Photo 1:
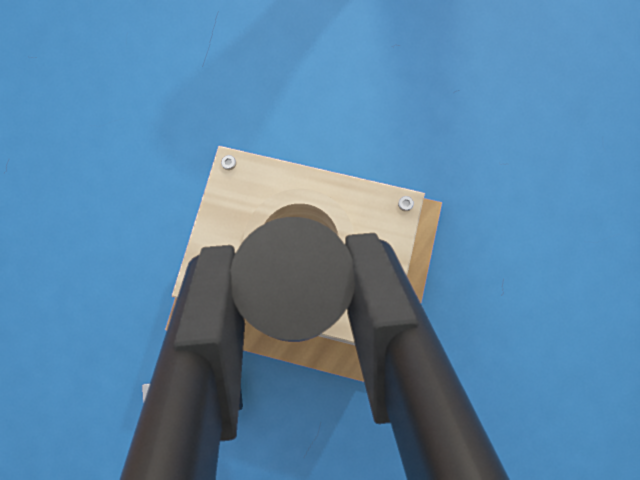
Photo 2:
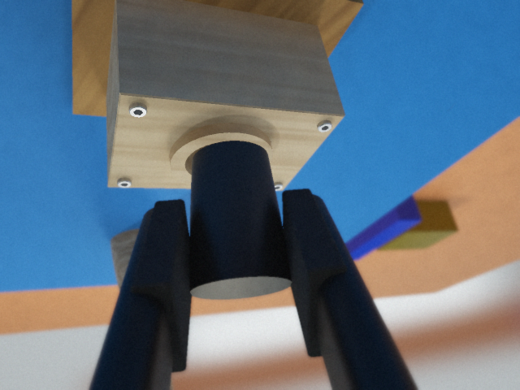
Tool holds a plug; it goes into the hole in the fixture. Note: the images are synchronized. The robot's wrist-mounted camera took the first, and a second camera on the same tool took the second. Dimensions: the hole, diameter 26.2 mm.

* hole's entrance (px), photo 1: (298, 242)
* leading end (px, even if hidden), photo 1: (295, 301)
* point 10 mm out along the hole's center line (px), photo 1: (296, 235)
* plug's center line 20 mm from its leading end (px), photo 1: (294, 290)
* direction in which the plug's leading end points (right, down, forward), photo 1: [-0.04, 0.26, 0.96]
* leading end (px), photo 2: (230, 160)
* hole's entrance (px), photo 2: (222, 162)
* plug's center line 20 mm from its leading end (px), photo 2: (235, 222)
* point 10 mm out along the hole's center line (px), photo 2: (226, 187)
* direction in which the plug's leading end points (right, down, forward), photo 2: [-0.10, -0.91, 0.40]
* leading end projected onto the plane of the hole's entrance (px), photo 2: (225, 128)
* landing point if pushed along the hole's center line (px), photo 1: (297, 304)
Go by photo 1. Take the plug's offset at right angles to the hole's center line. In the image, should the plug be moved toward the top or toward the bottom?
Top
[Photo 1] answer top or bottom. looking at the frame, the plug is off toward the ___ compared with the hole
bottom
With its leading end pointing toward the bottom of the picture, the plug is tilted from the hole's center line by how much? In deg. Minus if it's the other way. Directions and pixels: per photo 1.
3
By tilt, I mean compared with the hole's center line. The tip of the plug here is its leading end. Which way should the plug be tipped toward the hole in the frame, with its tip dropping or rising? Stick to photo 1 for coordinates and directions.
rising
